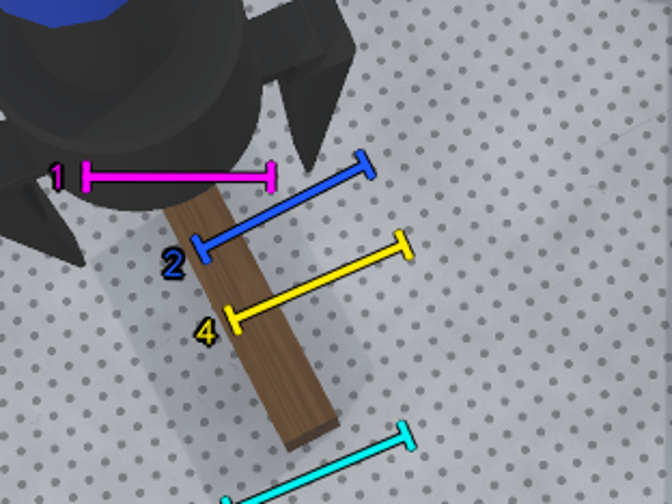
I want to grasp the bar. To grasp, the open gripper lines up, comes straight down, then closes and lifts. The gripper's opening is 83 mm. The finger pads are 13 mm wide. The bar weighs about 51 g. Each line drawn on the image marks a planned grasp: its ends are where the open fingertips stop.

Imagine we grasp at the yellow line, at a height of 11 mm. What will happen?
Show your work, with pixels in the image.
Open fingertips: [232, 319] and [403, 244]
Way in: a finger hits the bar at [224, 302].
Answer: A finger hits the bar on the way in.
